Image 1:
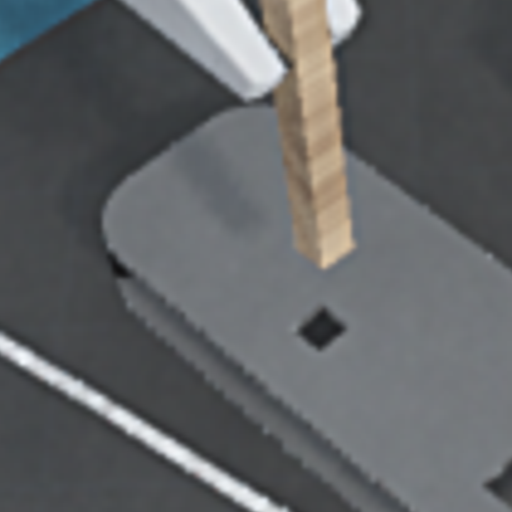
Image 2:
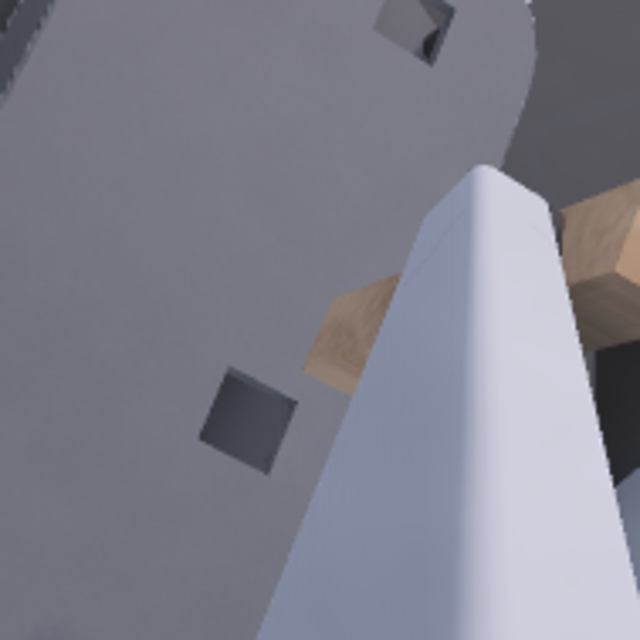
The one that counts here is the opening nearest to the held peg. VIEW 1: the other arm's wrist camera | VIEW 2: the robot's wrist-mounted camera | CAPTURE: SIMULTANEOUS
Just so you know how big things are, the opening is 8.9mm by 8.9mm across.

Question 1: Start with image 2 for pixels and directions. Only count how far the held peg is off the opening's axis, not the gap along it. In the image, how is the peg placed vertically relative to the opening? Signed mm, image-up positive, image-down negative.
+2.8 mm
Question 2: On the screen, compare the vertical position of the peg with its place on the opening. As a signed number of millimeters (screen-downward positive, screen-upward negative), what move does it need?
+2.8 mm
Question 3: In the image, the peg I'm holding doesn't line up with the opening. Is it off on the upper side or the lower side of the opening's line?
upper
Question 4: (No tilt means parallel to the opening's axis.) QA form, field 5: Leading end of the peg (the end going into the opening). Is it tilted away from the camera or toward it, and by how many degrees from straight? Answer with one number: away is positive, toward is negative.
8°
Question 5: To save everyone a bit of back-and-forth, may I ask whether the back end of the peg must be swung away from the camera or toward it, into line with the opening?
Away
